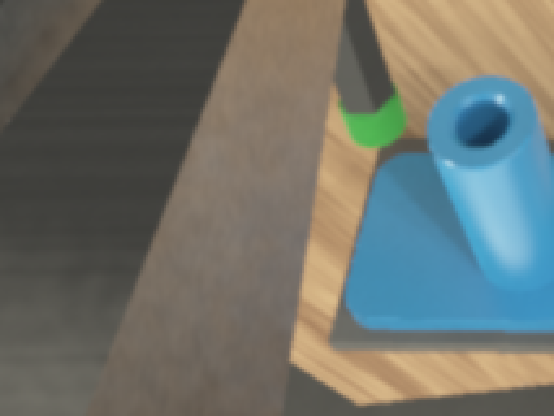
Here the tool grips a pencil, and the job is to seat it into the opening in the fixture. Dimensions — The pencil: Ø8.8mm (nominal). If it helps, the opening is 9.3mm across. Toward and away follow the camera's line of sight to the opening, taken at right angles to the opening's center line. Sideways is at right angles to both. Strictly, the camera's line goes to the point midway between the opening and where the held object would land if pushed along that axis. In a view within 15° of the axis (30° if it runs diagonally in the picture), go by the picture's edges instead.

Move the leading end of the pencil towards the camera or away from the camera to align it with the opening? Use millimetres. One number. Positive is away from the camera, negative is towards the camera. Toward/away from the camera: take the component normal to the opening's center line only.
3.5

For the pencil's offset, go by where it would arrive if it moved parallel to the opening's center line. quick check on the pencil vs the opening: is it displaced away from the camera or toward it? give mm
toward the camera, 3.5 mm

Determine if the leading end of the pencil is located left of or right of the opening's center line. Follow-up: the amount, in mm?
left, 15.1 mm

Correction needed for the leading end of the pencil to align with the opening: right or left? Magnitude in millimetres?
right, 15.1 mm

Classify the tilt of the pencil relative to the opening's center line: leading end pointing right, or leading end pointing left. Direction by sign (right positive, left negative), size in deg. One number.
-3

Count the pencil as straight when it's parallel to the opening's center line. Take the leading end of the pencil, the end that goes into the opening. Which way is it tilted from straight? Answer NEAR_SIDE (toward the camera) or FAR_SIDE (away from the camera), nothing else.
NEAR_SIDE
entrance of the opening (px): (481, 120)
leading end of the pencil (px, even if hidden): (379, 128)
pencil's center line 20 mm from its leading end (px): (350, 47)
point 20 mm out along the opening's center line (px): (458, 56)
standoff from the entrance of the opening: 15.1 mm
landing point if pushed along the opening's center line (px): (400, 174)
